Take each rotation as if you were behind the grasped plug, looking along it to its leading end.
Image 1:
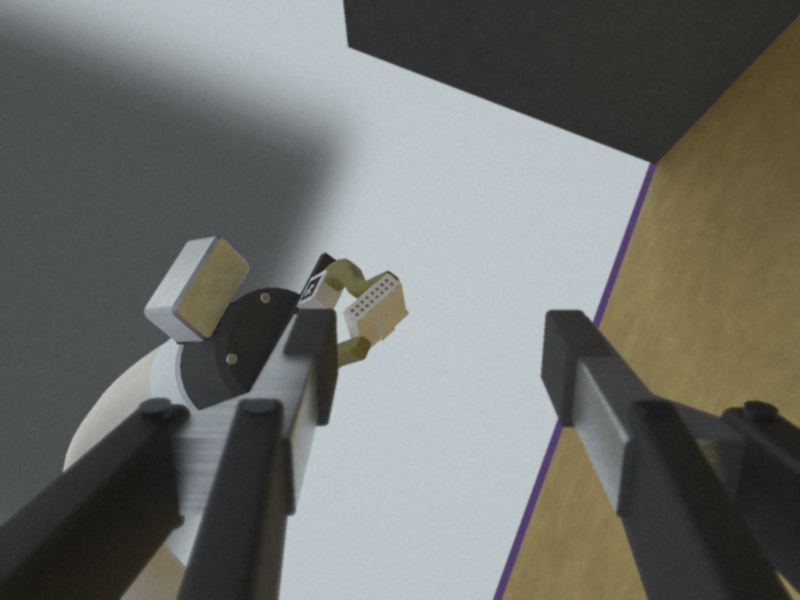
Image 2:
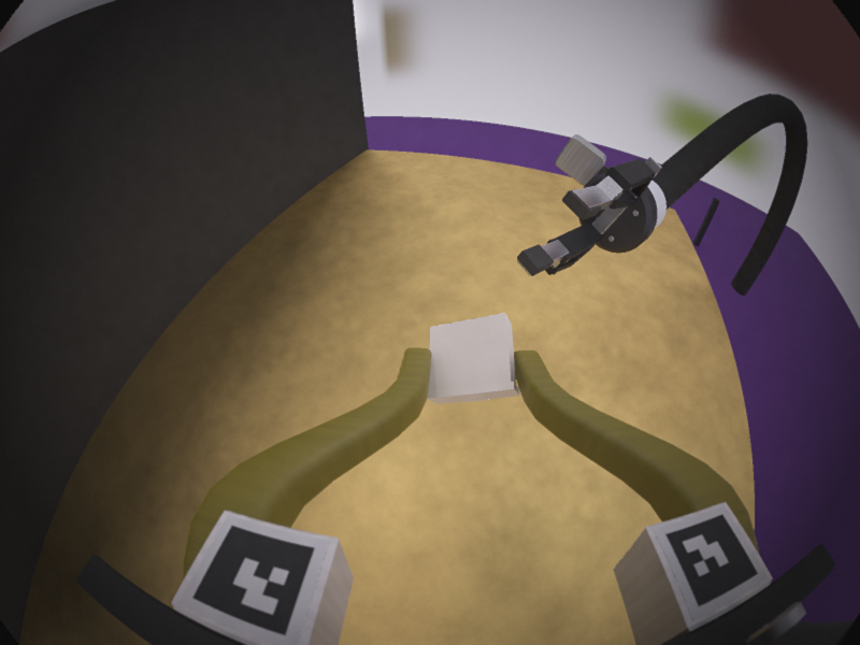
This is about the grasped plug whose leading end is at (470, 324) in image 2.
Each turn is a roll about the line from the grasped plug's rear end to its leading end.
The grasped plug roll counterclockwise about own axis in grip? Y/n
Yes
